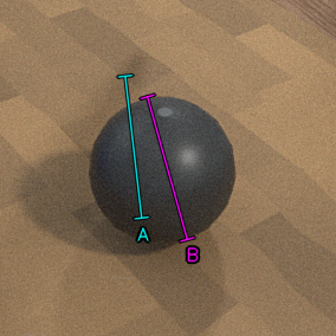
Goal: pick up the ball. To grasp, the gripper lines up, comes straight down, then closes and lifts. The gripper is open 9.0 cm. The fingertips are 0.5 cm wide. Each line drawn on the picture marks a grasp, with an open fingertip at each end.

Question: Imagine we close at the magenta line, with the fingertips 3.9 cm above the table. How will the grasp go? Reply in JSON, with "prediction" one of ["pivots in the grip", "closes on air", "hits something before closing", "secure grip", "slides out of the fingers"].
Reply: {"prediction": "secure grip"}
